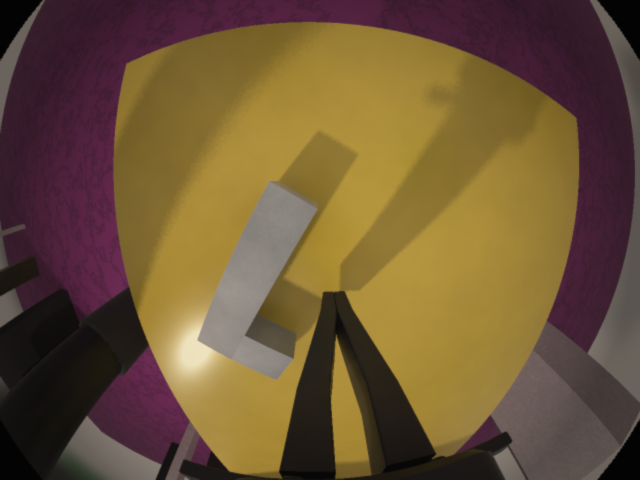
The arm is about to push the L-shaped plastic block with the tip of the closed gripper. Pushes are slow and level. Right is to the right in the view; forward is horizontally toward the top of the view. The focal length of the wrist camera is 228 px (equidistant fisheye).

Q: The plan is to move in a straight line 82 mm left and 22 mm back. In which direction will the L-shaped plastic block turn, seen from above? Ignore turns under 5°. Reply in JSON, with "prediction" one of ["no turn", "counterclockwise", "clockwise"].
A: {"prediction": "clockwise"}

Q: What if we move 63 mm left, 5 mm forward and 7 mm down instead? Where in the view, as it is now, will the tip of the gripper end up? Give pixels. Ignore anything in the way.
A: (246, 292)

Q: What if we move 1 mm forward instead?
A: (333, 303)
